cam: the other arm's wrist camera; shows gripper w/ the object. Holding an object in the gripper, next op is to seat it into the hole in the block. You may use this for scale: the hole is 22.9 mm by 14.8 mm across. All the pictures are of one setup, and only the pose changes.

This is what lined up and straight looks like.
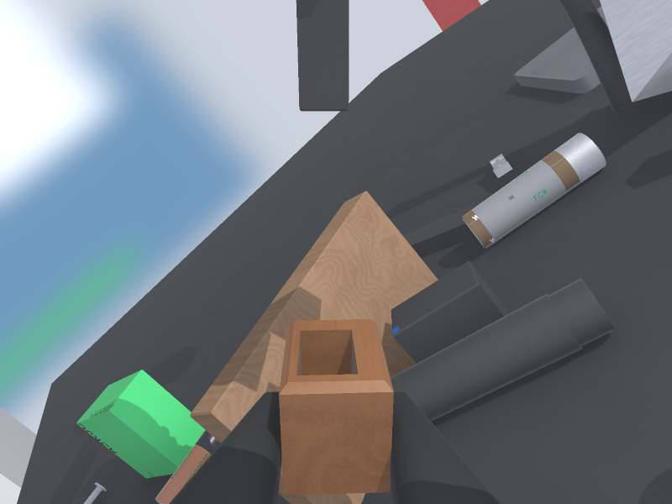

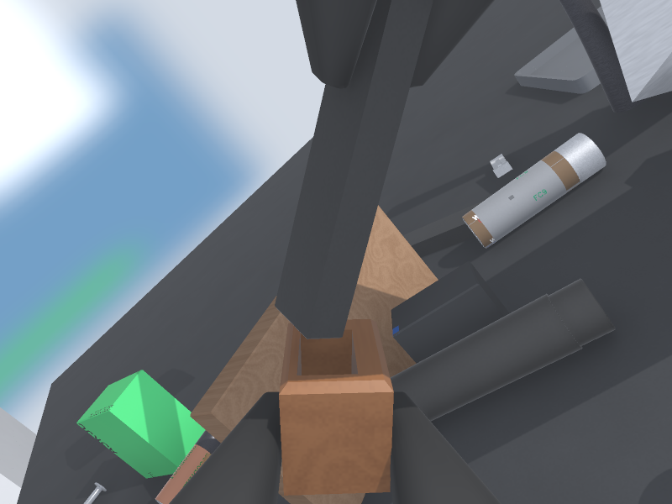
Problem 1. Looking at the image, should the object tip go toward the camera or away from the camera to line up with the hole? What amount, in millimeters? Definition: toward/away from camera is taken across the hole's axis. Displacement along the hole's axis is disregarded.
2.0 mm away
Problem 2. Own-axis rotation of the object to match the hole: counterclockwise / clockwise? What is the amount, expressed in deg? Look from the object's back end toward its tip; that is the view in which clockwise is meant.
29° clockwise
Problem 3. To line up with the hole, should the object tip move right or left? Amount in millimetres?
5.0 mm right
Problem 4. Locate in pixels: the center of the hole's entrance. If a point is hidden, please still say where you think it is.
(326, 350)
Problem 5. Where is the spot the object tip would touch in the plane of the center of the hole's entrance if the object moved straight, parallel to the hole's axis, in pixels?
(307, 355)
